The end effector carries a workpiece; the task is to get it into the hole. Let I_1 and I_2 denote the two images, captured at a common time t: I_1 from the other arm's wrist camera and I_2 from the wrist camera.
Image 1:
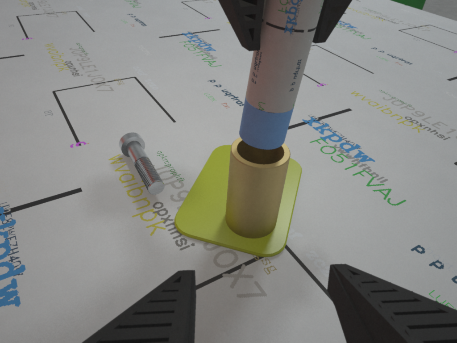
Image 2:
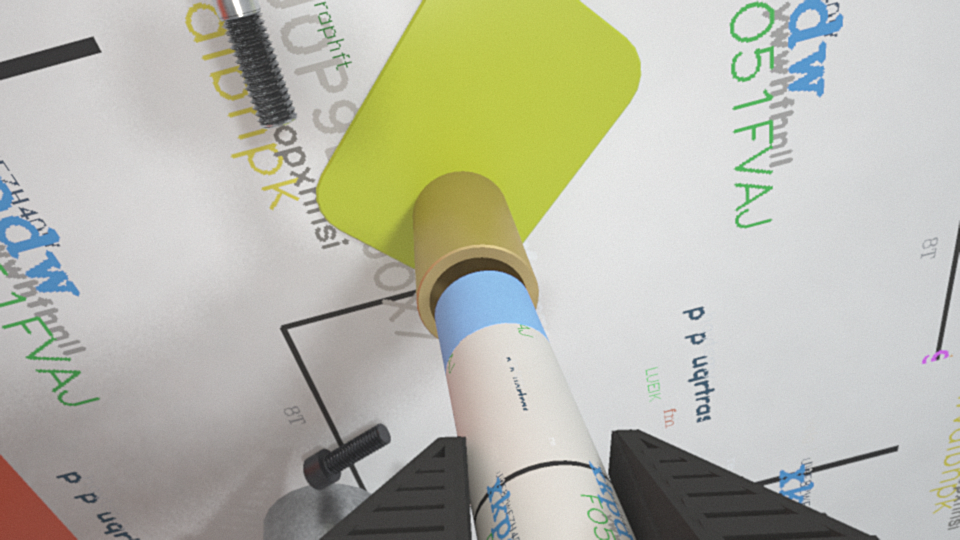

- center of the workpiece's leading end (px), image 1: [261, 136]
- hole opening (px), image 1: [260, 149]
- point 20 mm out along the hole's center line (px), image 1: [266, 111]
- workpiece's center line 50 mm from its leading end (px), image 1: [287, 24]
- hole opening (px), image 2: [478, 300]
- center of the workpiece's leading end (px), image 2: [483, 311]
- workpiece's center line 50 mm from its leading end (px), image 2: [543, 506]
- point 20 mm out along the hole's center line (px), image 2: [489, 354]
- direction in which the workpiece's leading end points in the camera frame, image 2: [-0.17, -0.52, 0.84]
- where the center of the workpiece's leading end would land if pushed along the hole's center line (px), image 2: [479, 295]
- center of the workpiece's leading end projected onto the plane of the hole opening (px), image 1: [260, 148]
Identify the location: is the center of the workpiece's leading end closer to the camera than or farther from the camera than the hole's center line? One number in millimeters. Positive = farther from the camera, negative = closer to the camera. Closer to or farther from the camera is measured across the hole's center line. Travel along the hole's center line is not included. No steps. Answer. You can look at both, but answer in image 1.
1
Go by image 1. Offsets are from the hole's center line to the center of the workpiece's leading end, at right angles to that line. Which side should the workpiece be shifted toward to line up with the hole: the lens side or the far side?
the lens side
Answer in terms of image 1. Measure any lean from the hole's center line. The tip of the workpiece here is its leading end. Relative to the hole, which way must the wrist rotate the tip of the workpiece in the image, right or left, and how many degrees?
Right, 4 degrees
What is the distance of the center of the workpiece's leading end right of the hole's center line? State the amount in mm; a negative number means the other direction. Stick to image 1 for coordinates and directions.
0
